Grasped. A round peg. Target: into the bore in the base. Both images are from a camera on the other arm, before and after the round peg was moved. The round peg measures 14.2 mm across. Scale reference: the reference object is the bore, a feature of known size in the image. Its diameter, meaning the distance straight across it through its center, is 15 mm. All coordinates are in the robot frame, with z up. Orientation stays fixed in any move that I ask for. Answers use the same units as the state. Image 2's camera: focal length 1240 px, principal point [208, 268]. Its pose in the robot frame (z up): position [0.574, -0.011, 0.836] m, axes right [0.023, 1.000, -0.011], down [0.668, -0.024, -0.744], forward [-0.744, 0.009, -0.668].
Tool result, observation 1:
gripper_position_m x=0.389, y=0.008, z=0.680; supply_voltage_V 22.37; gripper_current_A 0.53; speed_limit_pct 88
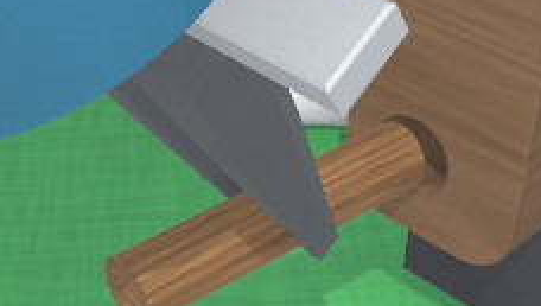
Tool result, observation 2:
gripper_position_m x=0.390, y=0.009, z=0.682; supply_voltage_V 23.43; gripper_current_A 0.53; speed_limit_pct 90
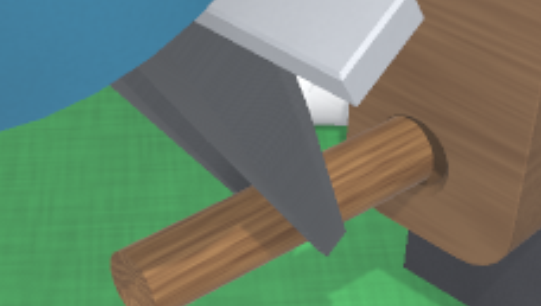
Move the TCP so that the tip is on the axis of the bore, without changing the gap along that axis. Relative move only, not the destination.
x=0.000, y=0.000, z=-0.003
